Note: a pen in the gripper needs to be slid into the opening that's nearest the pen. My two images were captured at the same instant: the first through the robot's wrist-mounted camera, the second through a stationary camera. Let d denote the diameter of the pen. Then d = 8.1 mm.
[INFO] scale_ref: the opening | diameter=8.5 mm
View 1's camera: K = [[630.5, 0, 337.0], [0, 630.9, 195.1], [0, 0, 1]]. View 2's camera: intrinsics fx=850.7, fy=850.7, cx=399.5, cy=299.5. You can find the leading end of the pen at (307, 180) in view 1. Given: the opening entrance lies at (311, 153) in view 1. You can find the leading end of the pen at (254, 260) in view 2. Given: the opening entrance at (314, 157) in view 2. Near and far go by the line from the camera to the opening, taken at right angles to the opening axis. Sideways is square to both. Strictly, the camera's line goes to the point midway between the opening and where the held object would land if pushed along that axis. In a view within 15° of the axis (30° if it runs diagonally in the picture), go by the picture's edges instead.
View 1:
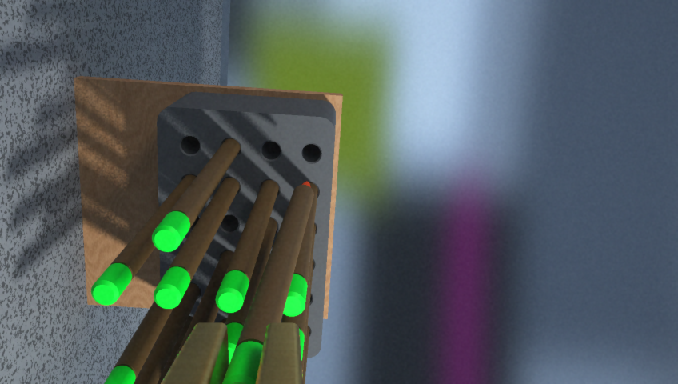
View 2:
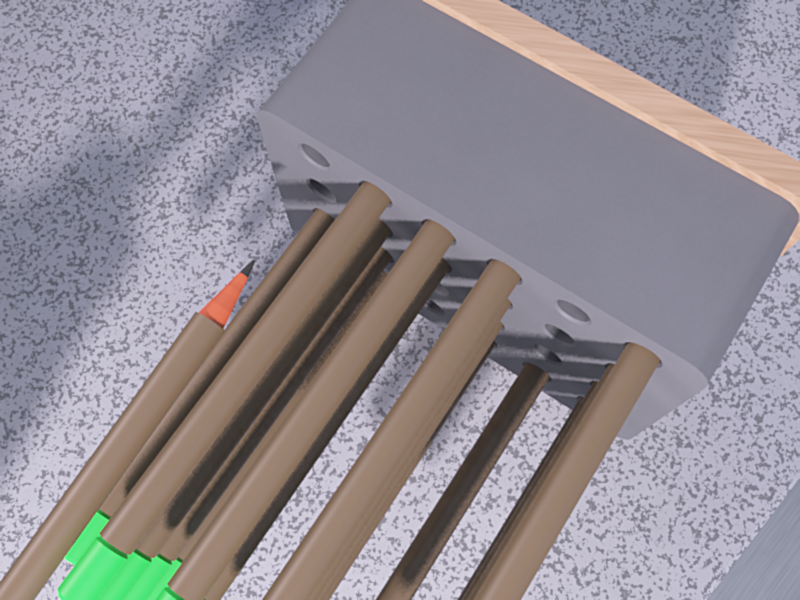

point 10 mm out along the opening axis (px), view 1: (310, 158)
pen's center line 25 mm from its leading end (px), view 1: (301, 201)
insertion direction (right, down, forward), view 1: [0.00, -0.30, 0.95]
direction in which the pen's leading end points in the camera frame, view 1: [0.05, -0.32, 0.95]
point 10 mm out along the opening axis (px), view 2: (290, 188)
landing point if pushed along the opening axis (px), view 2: (327, 165)
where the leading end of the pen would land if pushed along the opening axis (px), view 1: (311, 162)
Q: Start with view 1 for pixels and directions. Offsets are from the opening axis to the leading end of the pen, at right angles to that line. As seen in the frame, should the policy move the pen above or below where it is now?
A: Above
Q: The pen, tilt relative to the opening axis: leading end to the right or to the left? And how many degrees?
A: 3° right
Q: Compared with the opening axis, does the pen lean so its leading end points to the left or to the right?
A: right
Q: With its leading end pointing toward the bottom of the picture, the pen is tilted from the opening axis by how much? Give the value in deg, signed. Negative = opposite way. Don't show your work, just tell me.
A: -1
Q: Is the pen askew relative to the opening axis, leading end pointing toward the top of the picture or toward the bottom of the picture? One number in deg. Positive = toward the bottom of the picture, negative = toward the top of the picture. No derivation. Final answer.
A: -1
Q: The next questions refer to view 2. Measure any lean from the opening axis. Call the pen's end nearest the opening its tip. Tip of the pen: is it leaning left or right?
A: Left.
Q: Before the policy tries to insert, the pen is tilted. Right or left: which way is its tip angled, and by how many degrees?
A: Left, 2 degrees
